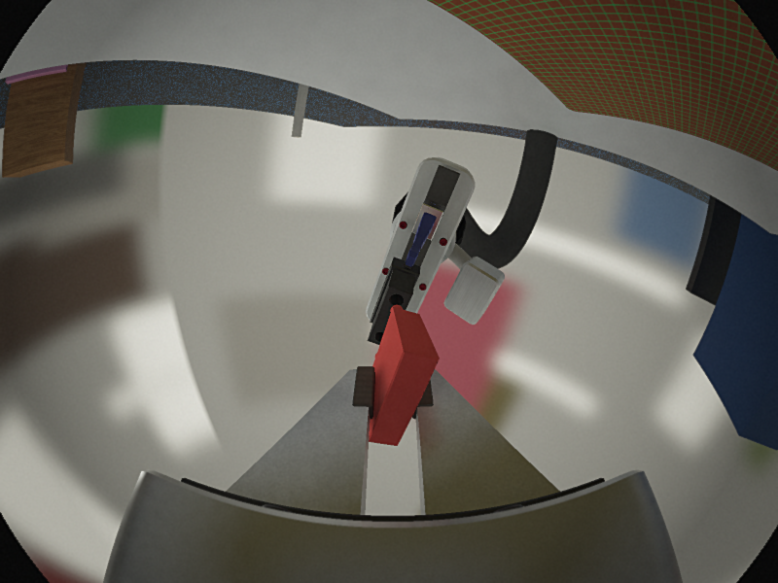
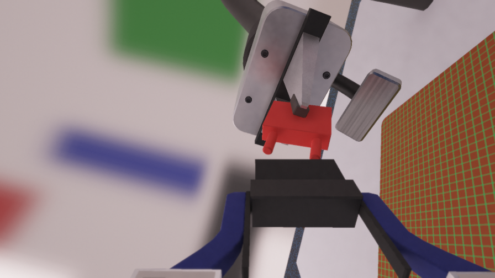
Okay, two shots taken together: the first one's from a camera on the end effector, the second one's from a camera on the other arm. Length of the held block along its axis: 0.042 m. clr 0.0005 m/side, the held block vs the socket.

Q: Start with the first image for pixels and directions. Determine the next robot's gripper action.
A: Swing the held block's back end 10° left and 14° away from the camera, pivoting on its tip. Shift the held block 1.2 mm left. Then slide it straight in.
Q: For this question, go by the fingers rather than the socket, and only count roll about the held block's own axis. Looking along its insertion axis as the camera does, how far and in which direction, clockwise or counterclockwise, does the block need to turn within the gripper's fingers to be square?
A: It needs to turn 18° counterclockwise in the fingers.
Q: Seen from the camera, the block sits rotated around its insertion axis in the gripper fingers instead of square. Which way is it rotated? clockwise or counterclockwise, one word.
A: clockwise
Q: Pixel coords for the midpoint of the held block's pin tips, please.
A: (388, 333)
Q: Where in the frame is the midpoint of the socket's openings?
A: (388, 319)
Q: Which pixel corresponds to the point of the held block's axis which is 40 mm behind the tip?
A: (399, 401)
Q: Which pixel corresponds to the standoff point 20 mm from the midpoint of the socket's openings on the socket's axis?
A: (380, 352)
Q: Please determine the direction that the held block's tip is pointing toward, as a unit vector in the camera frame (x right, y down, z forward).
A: [-0.09, -0.31, 0.95]
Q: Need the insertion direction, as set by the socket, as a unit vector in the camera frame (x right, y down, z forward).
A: [0.13, -0.50, 0.86]
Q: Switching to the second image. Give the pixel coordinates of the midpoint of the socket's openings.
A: (293, 169)
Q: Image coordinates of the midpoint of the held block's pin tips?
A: (290, 155)
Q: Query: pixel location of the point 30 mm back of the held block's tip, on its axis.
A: (298, 121)
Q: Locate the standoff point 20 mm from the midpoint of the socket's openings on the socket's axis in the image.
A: (286, 145)
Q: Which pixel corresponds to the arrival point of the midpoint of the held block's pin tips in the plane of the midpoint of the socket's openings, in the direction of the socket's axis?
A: (293, 166)
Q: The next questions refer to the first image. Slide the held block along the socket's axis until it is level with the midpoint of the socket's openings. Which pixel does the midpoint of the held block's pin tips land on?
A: (391, 320)
